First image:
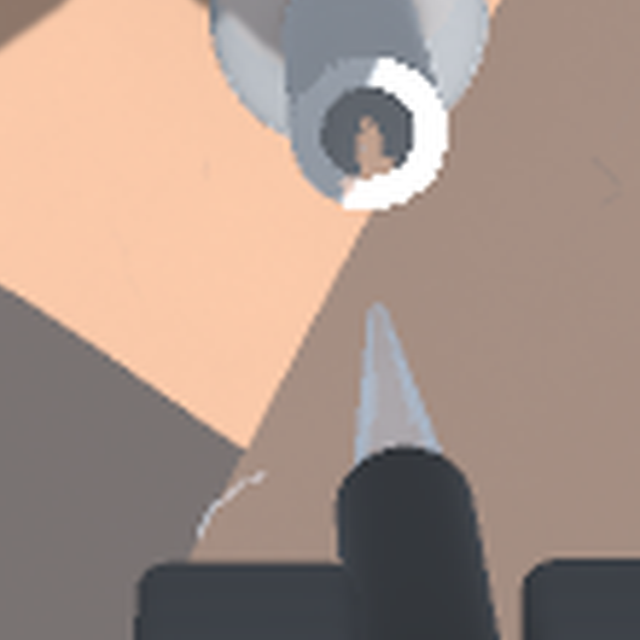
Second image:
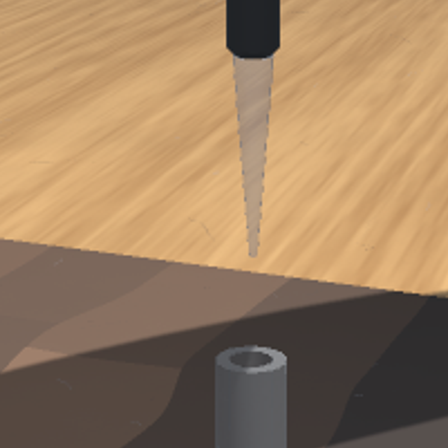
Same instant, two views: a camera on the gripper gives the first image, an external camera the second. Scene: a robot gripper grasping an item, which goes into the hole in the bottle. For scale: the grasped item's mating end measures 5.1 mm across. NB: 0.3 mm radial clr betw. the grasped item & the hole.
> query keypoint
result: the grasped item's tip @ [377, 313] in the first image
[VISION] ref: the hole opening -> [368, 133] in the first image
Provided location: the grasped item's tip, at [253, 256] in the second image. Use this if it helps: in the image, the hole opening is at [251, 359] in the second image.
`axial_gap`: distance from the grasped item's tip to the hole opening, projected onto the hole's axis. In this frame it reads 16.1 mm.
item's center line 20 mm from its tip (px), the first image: [396, 452]
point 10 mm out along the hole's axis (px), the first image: [375, 177]
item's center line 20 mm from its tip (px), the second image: [253, 103]
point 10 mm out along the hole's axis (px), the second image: [250, 286]
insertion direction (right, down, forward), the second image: [0.01, 0.99, 0.15]
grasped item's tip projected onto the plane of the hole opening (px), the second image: [254, 377]
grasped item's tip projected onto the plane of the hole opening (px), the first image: [365, 232]
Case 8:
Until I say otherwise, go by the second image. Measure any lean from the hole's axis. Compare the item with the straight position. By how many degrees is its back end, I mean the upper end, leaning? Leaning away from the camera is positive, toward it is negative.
-2°
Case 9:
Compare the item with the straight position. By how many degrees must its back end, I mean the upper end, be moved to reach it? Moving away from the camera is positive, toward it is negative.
+2°
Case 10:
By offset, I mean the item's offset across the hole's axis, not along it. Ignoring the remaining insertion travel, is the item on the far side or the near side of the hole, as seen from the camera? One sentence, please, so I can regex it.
It is on the near side.
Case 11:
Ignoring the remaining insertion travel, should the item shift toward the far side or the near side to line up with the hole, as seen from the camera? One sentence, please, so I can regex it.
It should shift toward the far side.
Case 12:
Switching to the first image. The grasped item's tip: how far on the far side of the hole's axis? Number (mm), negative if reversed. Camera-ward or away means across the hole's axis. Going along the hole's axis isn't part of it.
6
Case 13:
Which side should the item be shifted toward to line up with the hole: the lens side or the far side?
the lens side
